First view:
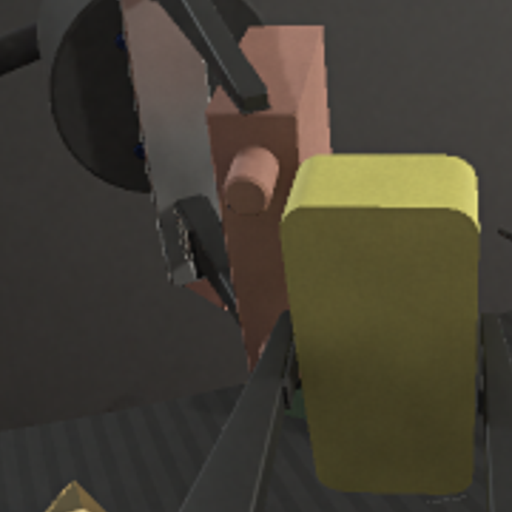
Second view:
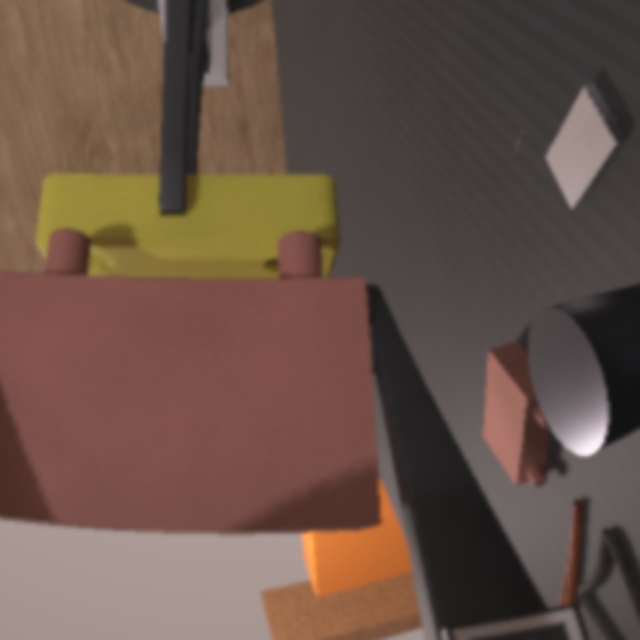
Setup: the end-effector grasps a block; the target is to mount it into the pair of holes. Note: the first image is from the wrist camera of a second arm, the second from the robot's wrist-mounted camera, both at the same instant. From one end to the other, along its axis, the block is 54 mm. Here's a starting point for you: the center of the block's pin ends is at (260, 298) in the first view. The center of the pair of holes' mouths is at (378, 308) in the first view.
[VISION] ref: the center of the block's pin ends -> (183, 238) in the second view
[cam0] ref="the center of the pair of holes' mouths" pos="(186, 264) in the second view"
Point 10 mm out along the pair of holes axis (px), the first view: (382, 273)
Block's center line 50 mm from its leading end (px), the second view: (175, 508)
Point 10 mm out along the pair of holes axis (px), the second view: (185, 309)
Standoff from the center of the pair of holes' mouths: 2.6 mm
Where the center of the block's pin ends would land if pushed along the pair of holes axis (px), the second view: (184, 226)
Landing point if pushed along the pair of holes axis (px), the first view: (258, 307)
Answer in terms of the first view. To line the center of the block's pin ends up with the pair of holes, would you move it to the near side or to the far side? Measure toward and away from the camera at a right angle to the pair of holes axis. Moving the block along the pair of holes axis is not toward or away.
Near side
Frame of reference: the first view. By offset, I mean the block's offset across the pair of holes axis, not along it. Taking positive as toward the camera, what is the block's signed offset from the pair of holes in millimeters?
-6.2 mm
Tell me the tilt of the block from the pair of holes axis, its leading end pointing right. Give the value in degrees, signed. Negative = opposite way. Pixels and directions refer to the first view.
3
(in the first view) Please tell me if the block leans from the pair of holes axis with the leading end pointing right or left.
Right
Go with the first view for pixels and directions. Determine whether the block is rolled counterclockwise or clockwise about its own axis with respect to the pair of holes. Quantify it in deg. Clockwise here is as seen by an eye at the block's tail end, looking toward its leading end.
0°
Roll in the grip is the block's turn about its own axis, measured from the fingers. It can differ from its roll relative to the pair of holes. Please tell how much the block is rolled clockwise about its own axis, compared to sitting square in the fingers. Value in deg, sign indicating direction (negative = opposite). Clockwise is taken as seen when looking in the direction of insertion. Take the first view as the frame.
0
